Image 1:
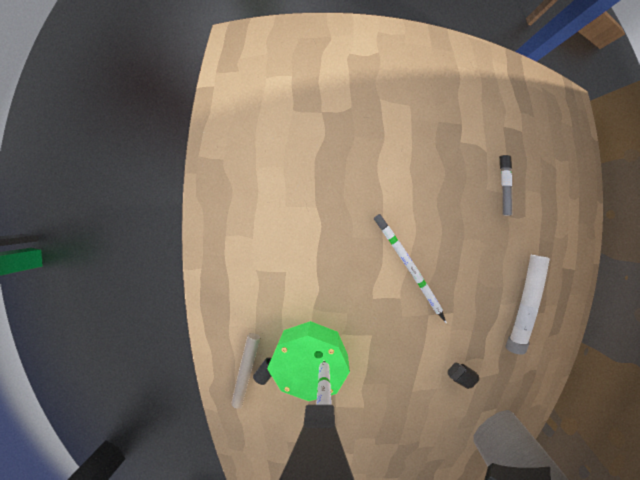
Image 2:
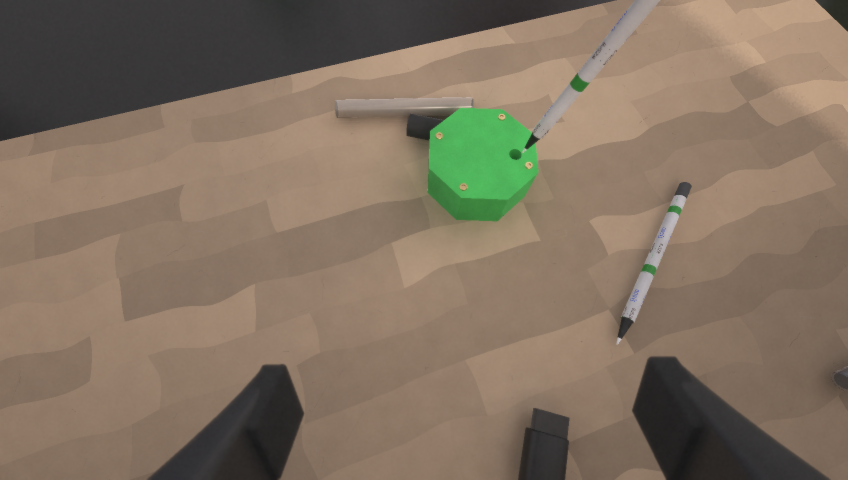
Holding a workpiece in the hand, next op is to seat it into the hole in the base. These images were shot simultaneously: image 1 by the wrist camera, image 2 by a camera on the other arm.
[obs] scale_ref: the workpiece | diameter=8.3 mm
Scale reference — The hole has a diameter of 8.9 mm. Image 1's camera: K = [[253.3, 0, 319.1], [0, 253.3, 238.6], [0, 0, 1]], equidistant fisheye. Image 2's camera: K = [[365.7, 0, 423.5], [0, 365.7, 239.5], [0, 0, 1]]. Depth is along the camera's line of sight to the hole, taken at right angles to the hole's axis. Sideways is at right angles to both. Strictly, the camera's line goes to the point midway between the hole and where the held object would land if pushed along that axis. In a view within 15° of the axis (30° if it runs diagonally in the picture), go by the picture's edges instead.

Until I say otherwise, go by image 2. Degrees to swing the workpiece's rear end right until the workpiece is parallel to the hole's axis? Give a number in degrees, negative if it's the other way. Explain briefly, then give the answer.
Leading end at (522, 152)
50 mm back along its center line: (569, 95)
If it were straight, that would be at (547, 97)
The difference has a component of 19.8 px right
At about 1.88 px/mm, that's 19.8 / 1.88 = 10.5 mm
Its rear end leans asin(10.5 / 50) = 12° that way, so its leading end points left
Answer: -12

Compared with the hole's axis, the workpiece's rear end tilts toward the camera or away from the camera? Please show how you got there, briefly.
Leading end at (522, 152)
50 mm back along its center line: (569, 95)
If it were straight, that would be at (547, 97)
The difference has a component of 12.6 px away from the camera
At about 1.41 px/mm, that's 12.6 / 1.41 = 8.9 mm
Its rear end leans asin(8.9 / 50) = 10° that way, so its leading end points toward the camera
Answer: away

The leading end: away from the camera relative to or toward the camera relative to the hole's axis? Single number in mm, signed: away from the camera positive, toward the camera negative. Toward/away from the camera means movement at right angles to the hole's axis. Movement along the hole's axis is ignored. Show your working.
Image 2: leading end at (522, 152), hole at (515, 154)
Image 1: leading end at (324, 360), hole at (318, 354)
Let g be the gap along the axis, d the offset away from image 2's camera, and s the offset to the right in image 2
s ≈ 3.9 mm
In image 2 it looks 2.7 mm out along the axis: 0.61 g + 0.79 d - 0.01 s = 2.7
In image 1 it looks 5.0 mm out along the axis: 0.52 g - 0.56 d - 0.65 s = 5.0
Solving: g = 10.0 mm, d = -4.2 mm
Answer: -4.2
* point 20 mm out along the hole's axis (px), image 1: (317, 366)
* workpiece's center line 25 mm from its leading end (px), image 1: (324, 368)
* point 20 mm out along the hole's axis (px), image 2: (523, 136)
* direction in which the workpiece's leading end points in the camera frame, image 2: [-0.28, 0.42, 0.86]
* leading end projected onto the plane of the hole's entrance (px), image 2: (518, 161)
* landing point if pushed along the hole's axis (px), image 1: (324, 355)
